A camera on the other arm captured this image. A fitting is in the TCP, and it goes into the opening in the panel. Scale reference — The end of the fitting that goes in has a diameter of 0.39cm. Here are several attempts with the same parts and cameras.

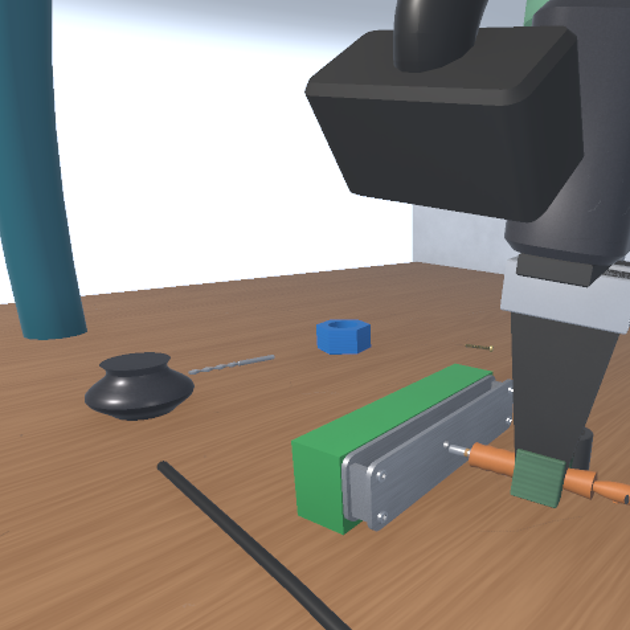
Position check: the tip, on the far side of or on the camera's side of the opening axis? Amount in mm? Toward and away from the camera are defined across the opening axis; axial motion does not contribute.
0 mm
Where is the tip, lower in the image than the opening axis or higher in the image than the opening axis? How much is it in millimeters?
lower, 1 mm
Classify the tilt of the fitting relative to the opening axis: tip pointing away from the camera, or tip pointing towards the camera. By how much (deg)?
towards, 3°
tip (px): (450,448)
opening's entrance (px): (446,443)
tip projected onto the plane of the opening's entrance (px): (445,446)

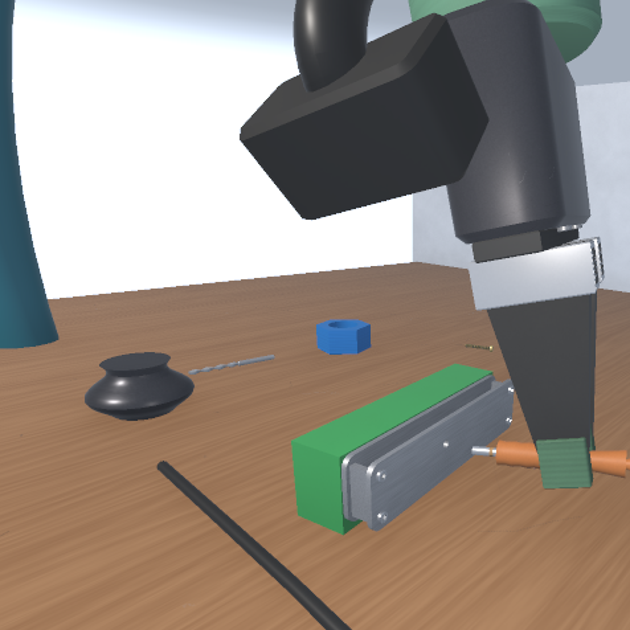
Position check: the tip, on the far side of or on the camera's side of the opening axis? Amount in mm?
far side, 1 mm
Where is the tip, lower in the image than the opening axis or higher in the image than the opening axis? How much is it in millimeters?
higher, 1 mm
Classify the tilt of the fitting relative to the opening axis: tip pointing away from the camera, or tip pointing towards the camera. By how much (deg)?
towards, 9°
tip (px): (473,450)
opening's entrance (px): (446,443)
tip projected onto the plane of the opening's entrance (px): (447,442)

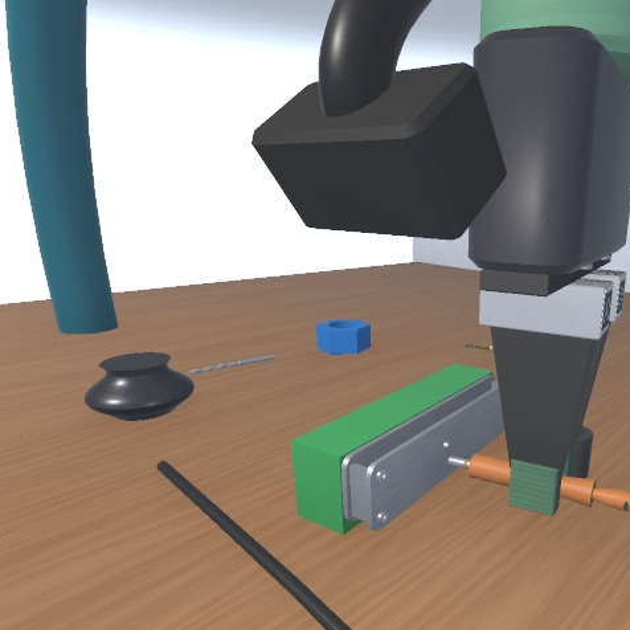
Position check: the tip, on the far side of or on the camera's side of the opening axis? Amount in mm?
far side, 4 mm
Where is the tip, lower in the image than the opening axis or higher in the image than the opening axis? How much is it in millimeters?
lower, 6 mm
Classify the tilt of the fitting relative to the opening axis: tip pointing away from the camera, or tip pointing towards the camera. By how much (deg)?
towards, 5°
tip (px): (449,459)
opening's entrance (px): (446,443)
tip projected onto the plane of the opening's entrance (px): (445,458)

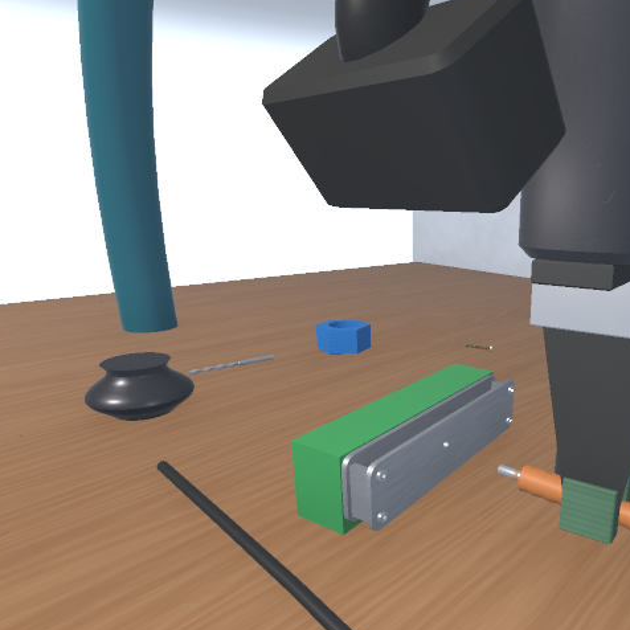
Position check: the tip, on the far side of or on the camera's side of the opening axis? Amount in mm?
camera's side, 4 mm
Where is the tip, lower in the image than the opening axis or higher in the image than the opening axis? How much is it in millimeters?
lower, 4 mm
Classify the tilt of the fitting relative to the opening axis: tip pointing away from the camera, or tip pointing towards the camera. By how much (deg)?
away, 5°
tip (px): (500,468)
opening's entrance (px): (446,443)
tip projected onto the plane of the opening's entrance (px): (439,450)

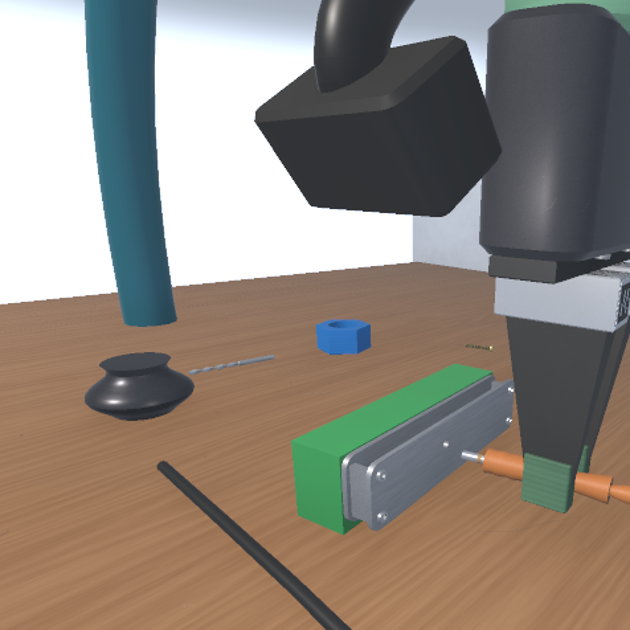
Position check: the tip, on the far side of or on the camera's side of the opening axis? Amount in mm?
far side, 2 mm
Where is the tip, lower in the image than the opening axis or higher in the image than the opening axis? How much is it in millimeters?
lower, 2 mm
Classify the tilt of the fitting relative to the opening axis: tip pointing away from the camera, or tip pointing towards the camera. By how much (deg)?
towards, 5°
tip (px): (463,454)
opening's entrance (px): (446,443)
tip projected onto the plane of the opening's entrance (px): (446,449)

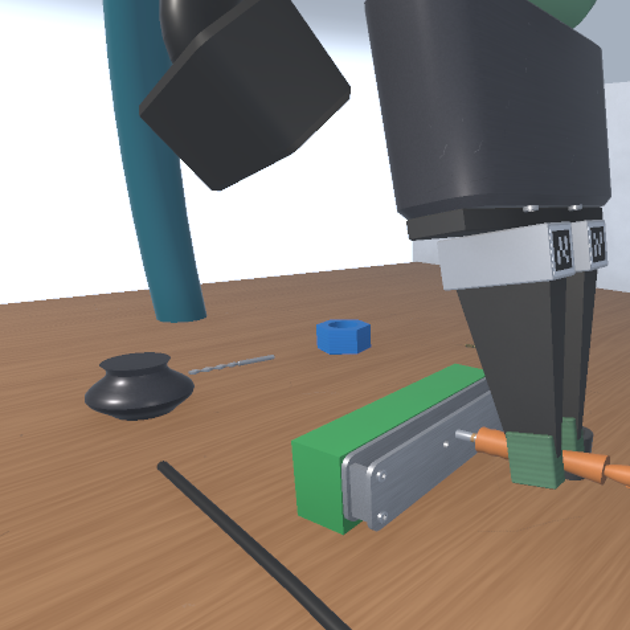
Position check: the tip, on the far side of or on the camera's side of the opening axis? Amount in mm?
camera's side, 8 mm
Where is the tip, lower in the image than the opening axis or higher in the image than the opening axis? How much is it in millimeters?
higher, 6 mm
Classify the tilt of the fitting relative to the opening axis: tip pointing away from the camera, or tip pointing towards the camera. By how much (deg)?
away, 1°
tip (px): (457,433)
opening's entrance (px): (446,443)
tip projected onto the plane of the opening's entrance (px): (441,429)

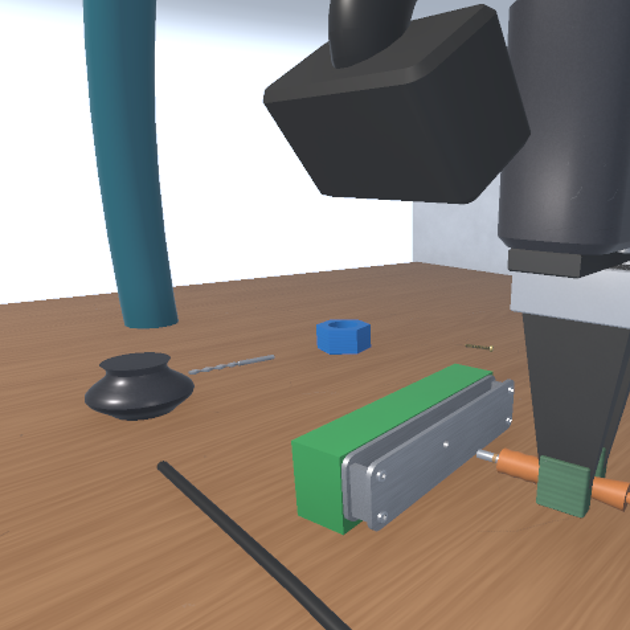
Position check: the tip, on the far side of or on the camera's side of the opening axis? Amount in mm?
0 mm
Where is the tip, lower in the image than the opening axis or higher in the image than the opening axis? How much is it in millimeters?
0 mm
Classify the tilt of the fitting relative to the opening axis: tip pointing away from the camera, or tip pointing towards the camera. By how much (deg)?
0°
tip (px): (478,453)
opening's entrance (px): (446,443)
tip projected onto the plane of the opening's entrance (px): (446,443)

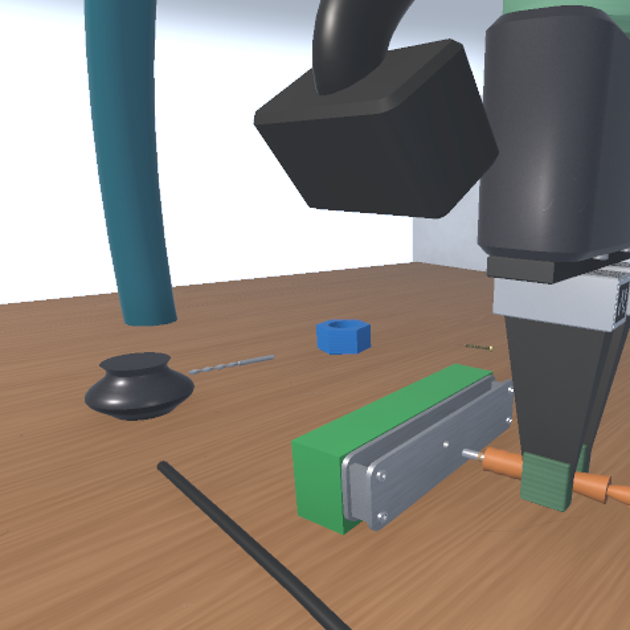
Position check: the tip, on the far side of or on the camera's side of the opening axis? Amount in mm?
far side, 4 mm
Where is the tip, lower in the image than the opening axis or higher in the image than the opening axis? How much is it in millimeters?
lower, 1 mm
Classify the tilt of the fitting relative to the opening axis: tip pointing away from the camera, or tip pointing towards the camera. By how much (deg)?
towards, 3°
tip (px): (463,452)
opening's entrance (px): (446,443)
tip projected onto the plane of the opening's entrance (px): (448,448)
